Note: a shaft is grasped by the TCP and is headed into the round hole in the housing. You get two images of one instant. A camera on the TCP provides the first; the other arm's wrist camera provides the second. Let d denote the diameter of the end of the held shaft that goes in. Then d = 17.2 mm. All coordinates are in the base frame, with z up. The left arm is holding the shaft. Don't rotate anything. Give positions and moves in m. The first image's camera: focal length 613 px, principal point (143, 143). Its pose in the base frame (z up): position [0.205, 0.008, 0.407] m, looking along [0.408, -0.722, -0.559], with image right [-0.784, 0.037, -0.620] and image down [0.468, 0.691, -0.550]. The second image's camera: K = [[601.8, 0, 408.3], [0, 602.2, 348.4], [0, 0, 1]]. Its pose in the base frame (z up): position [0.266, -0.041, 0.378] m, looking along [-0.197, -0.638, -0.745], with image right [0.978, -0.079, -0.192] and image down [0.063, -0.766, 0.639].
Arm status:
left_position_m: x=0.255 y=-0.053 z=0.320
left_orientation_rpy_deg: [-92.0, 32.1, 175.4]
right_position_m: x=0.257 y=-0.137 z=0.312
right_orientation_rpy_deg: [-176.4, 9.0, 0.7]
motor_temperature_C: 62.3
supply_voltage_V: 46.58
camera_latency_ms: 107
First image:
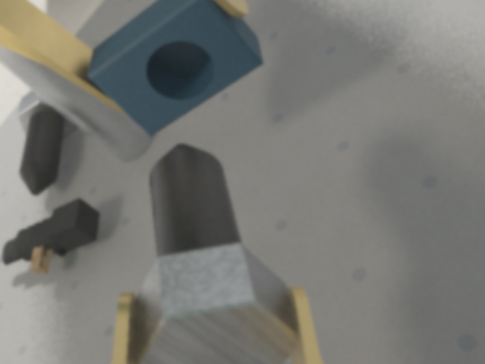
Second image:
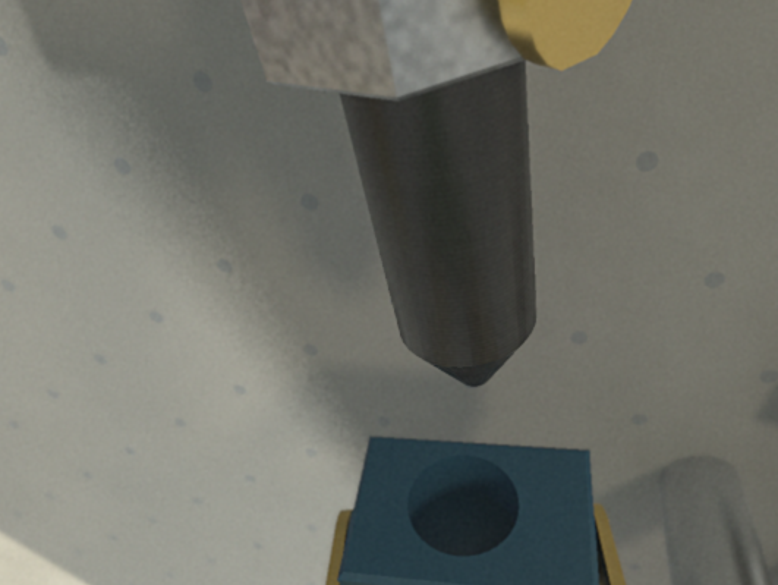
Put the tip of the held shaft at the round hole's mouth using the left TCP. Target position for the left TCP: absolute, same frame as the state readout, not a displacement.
x=0.253 y=-0.082 z=0.320

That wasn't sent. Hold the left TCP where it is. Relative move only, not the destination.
x=0.000 y=0.000 z=0.000
